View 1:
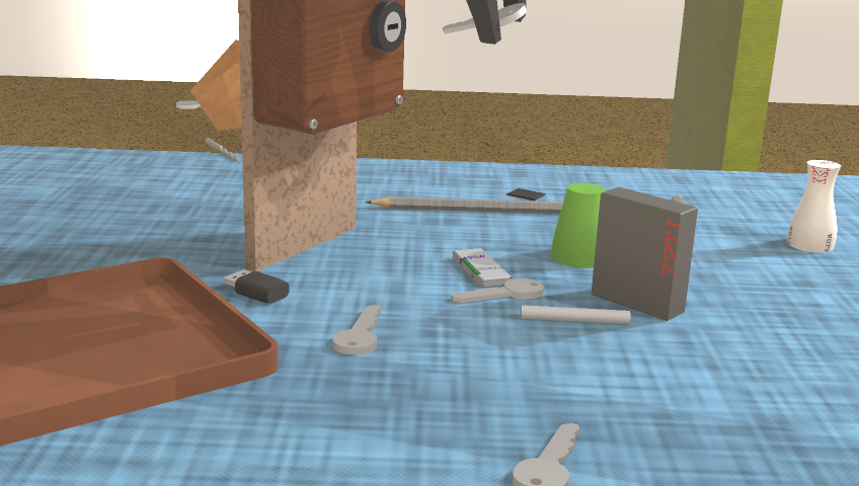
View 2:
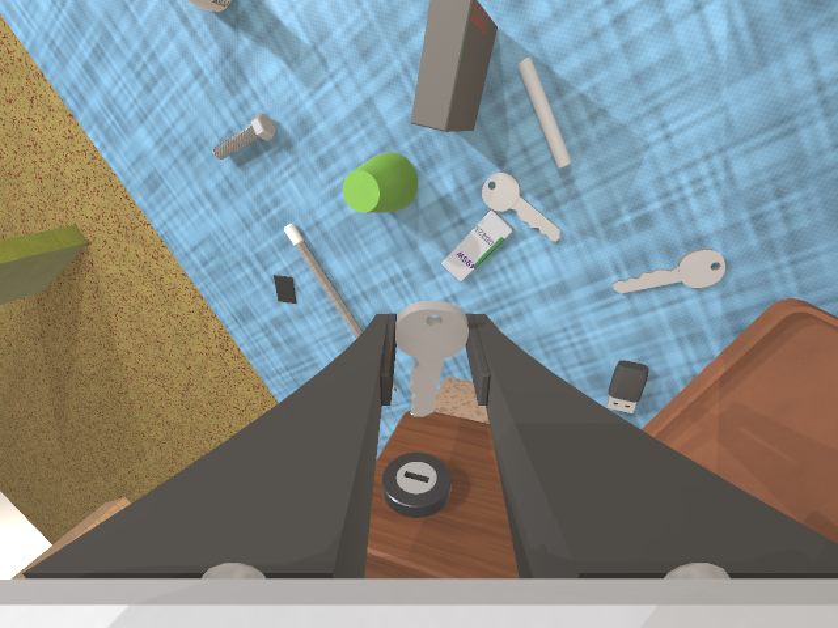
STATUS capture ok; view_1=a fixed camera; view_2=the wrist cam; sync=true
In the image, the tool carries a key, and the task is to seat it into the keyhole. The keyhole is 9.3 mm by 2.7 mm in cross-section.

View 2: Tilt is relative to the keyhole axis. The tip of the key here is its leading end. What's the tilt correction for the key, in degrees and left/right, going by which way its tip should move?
4.8° right
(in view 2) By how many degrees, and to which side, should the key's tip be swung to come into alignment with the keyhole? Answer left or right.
4.8 degrees, right
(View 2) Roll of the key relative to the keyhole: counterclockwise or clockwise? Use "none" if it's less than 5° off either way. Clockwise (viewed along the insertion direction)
Counterclockwise
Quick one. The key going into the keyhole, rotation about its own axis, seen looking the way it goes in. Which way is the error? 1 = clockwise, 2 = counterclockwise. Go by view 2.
2
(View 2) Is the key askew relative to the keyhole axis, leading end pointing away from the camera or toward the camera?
Away
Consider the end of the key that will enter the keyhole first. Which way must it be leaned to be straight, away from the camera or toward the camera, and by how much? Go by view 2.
Toward the camera, 18.5°
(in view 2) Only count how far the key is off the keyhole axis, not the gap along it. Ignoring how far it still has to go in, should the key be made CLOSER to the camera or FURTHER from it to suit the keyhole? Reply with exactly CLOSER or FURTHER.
FURTHER
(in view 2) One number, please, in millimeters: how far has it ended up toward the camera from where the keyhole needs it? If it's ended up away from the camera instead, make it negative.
+2.6 mm
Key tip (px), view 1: (444, 29)
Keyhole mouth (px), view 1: (392, 26)
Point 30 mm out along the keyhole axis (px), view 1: (444, 33)
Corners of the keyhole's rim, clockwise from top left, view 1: (387, 24), (398, 23), (397, 28), (387, 30)
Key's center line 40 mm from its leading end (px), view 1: (508, 15)
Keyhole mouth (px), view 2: (416, 477)
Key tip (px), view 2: (418, 413)
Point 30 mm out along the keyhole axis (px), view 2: (416, 411)
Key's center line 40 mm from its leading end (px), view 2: (432, 327)
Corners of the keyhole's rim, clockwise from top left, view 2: (406, 471), (429, 477), (427, 483), (403, 476)
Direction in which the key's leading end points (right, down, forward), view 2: [-0.08, 0.71, 0.70]
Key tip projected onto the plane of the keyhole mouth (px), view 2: (418, 482)
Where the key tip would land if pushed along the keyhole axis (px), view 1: (391, 22)
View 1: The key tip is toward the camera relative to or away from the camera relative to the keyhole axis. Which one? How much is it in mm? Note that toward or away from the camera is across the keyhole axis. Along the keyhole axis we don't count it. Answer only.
Toward, 1.9 mm
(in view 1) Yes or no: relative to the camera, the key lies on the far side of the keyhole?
No
